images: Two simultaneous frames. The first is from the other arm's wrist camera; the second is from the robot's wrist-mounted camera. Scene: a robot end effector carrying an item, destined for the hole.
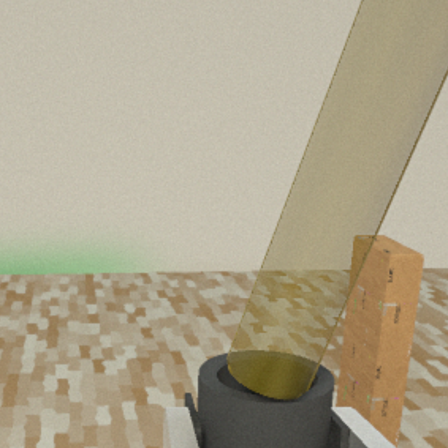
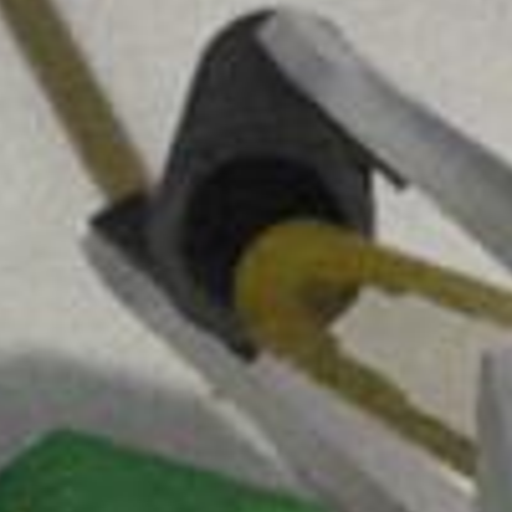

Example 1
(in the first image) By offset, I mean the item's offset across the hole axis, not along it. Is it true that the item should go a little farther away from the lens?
Yes
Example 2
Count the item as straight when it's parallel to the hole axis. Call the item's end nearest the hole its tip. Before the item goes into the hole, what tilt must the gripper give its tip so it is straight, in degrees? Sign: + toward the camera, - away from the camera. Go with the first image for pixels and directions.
+2°
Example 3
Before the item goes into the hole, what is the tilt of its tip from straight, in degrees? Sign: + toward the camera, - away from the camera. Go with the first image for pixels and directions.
-2°
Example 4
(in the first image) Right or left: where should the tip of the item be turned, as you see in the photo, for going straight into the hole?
right
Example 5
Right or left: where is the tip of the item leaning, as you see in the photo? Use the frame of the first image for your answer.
left
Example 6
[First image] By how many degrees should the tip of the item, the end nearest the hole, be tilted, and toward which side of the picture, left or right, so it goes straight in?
16° to the right
